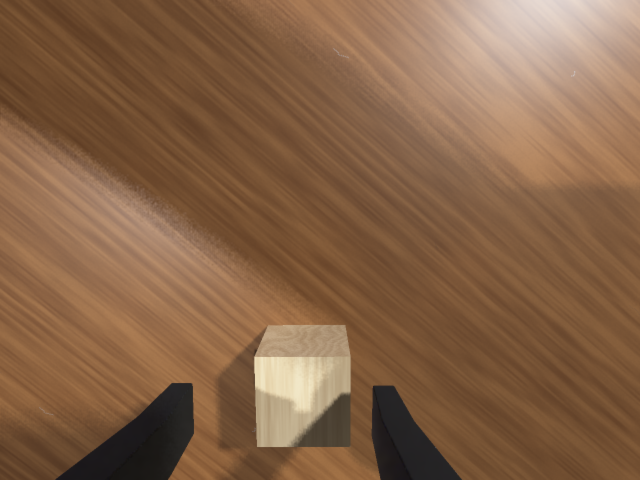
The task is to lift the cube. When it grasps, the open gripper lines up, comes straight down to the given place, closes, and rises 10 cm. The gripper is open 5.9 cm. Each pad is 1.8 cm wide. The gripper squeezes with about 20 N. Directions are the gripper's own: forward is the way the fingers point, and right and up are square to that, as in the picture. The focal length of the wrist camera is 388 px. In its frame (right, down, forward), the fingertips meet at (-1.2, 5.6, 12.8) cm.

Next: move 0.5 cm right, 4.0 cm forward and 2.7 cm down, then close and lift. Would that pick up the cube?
Yes

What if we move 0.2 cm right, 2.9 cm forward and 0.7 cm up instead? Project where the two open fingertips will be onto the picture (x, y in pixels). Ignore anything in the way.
(223, 352) and (369, 354)

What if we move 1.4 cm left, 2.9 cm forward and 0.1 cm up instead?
(183, 367) and (329, 368)
